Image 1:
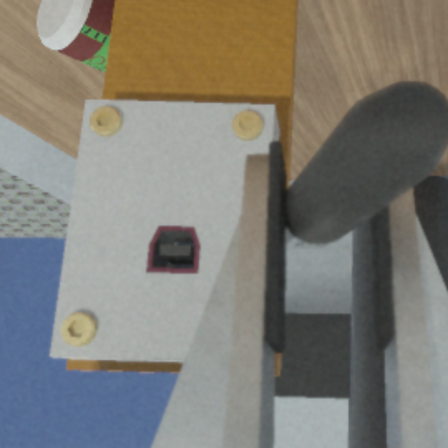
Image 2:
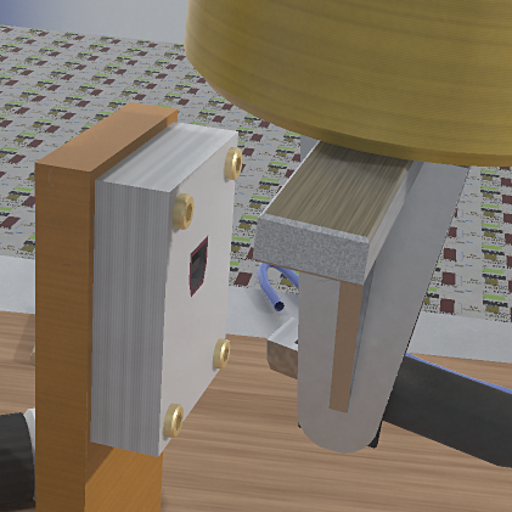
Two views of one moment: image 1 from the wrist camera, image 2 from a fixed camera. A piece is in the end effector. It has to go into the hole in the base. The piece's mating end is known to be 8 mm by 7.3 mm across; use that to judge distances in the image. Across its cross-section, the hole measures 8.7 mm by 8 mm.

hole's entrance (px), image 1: (174, 249)
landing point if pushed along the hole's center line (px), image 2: (149, 319)
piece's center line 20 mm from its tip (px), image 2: (378, 382)
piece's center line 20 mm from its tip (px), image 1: (331, 197)
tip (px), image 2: (278, 344)
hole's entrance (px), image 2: (198, 267)
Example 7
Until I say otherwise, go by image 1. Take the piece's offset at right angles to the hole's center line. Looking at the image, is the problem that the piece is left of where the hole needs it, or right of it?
It's right of it.
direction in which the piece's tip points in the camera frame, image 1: [-0.30, 0.26, 0.92]
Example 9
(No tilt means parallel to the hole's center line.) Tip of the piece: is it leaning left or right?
Left.
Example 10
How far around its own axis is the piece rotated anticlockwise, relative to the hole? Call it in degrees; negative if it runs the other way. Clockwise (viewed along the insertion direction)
10
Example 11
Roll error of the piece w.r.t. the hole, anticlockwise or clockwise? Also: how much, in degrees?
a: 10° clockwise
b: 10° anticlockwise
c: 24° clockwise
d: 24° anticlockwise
b
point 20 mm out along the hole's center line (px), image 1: (147, 227)
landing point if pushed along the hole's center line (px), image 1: (304, 256)
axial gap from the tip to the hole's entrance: 24.4 mm
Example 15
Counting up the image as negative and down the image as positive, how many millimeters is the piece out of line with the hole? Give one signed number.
+1.4 mm
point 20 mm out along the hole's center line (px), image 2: (293, 284)
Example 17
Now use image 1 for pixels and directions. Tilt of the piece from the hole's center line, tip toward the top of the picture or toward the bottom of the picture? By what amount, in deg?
down, 1°
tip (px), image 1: (298, 229)
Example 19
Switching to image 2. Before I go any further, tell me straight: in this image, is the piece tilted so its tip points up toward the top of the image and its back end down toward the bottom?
Yes
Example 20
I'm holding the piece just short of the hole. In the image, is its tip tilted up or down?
Up
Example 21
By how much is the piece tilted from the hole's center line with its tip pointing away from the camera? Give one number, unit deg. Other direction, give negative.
15
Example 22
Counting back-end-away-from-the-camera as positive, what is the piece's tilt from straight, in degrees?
-15 degrees
